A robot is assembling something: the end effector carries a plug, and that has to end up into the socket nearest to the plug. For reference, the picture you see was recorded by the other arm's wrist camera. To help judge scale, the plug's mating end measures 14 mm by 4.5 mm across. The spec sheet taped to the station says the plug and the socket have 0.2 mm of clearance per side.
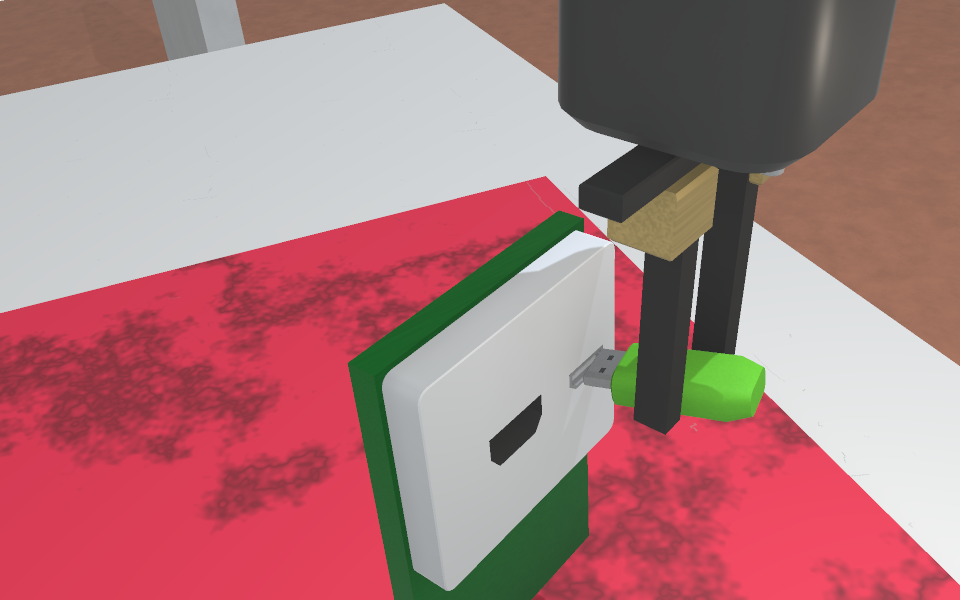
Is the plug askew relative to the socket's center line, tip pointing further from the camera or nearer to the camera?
nearer
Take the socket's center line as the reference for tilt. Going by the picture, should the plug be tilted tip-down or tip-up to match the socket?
tip-up
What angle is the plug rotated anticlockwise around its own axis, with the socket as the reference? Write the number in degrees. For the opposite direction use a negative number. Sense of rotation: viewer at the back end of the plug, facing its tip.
-1
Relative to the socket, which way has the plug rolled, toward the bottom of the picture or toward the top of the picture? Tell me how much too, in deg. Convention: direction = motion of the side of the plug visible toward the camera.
1 degree up
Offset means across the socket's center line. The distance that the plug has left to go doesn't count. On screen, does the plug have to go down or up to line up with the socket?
Down
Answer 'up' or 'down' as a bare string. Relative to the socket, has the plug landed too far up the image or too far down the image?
up
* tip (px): (593, 368)
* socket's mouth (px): (586, 369)
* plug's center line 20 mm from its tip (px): (662, 378)
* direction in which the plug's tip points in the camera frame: [-0.87, -0.09, 0.48]
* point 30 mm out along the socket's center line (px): (682, 410)
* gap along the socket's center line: 1.8 mm
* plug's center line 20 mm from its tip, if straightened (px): (656, 395)
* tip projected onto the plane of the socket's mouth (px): (587, 366)
